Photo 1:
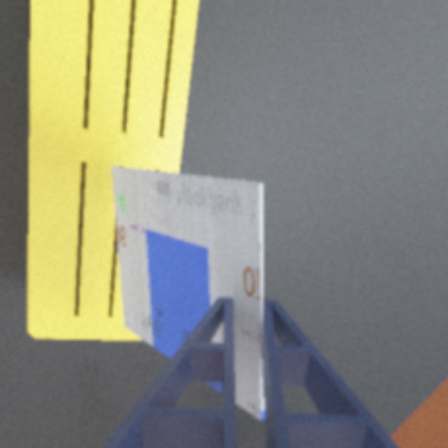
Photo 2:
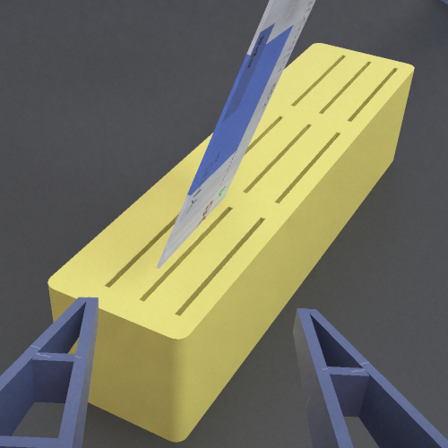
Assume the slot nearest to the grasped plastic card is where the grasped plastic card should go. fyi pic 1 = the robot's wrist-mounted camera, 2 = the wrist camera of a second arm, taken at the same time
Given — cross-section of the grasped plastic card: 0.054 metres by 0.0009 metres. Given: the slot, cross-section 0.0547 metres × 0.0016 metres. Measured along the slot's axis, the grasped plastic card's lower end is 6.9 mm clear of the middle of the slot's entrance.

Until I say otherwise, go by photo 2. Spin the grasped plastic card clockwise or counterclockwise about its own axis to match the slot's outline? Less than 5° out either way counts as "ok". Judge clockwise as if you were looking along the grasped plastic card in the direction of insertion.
Clockwise

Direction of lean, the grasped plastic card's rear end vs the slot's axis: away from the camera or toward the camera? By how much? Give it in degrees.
Away, 3°
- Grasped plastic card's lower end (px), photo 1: [119, 249]
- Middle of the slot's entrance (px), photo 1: [115, 245]
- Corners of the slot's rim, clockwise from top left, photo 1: [118, 167], [123, 168], [112, 315], [108, 315]
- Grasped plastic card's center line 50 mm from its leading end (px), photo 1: [187, 277]
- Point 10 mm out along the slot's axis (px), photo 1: [118, 256]
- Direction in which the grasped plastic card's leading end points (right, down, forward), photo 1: [-0.52, -0.26, 0.82]
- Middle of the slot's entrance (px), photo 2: [189, 250]
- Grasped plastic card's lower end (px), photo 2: [193, 230]
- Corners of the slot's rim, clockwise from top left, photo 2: [227, 207], [231, 208], [145, 299], [140, 297]
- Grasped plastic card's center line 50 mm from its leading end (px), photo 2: [260, 78]
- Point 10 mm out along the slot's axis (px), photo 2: [189, 223]
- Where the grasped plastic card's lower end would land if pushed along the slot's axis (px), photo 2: [192, 248]
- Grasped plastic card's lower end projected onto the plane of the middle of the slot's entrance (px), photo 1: [117, 242]
